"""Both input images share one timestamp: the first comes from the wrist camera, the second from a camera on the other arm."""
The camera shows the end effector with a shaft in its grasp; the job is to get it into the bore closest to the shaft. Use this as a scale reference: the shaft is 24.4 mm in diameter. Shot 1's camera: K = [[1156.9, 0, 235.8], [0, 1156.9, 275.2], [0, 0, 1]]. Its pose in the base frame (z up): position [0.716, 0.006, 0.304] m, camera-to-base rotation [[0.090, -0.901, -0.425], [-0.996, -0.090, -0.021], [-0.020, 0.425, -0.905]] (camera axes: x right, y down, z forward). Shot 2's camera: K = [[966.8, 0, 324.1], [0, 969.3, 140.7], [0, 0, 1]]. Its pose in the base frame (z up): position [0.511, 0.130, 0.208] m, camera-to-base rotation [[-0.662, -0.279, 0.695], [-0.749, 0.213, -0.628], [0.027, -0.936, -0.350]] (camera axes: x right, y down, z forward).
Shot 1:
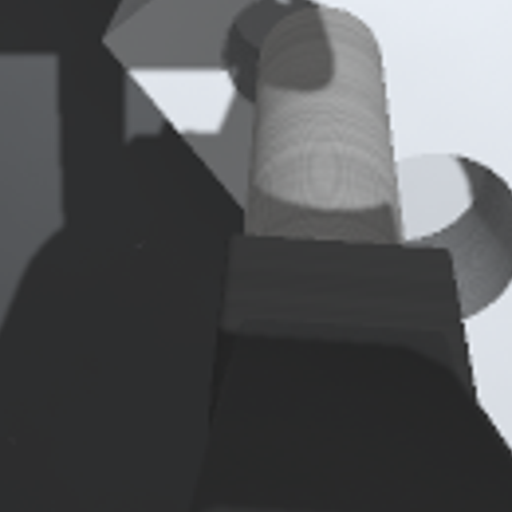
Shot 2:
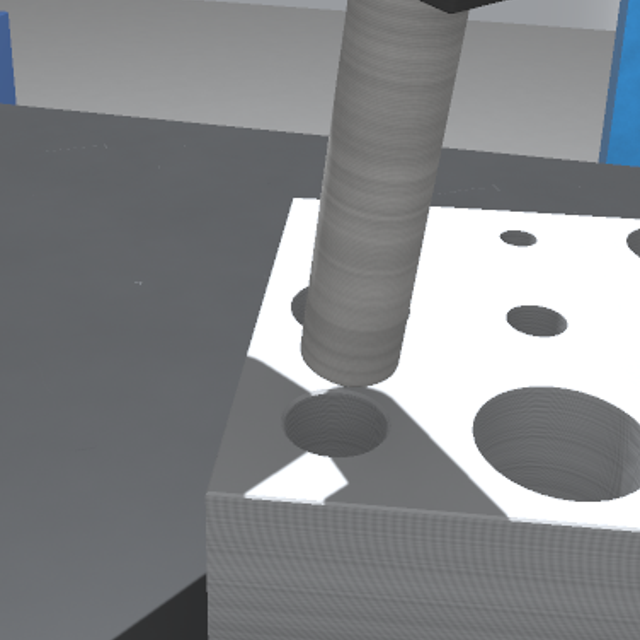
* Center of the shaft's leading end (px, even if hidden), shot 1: x=320, y=61
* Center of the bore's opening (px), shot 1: x=284, y=55
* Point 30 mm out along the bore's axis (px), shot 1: x=287, y=96
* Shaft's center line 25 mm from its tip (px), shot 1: x=321, y=117
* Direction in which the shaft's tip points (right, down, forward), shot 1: [0.05, -0.56, 0.83]
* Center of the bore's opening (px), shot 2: x=335, y=421
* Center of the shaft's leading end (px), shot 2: x=348, y=358
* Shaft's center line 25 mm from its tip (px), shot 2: x=362, y=275
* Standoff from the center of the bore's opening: 14 mm
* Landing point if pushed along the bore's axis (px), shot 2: x=346, y=405
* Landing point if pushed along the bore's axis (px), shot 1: x=317, y=44

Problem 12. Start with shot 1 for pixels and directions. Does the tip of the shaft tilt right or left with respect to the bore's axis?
Right

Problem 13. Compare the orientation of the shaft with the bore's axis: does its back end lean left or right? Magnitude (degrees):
Left, 2 deg

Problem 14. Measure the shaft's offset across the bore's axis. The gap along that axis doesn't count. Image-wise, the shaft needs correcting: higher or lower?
Lower

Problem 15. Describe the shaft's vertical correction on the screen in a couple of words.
Move it down

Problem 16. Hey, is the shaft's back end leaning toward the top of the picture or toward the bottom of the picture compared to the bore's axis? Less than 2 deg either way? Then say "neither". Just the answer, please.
Down

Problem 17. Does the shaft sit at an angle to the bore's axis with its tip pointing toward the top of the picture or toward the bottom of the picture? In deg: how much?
Up, 9 deg

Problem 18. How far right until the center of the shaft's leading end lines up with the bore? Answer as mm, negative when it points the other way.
-7
